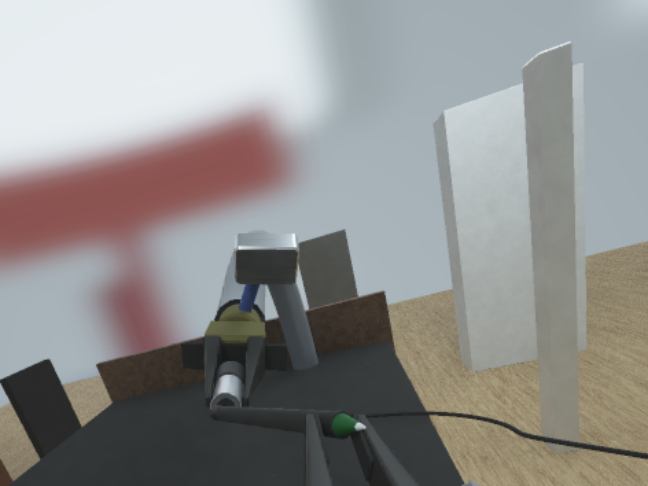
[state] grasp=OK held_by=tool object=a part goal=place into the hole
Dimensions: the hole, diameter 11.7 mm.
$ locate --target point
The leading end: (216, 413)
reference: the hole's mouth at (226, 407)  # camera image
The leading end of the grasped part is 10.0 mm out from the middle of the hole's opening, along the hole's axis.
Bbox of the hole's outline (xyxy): [216, 398, 235, 415]
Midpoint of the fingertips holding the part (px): (333, 421)
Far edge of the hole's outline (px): (224, 415)
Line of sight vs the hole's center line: 25°
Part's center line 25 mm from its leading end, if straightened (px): (211, 432)
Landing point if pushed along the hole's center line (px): (217, 406)
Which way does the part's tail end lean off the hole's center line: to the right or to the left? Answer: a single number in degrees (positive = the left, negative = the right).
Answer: -19
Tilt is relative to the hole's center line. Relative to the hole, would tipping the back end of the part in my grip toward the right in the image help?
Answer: No
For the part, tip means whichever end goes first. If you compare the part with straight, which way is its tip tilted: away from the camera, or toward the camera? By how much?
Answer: Away from the camera, 28 degrees
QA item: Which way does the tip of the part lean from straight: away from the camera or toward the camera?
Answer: The tip leans 28° away from the camera.
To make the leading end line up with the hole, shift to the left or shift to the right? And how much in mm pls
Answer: 5.3 mm right
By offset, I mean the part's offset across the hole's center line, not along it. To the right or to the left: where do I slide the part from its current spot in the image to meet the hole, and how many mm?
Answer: To the right, 5.3 mm
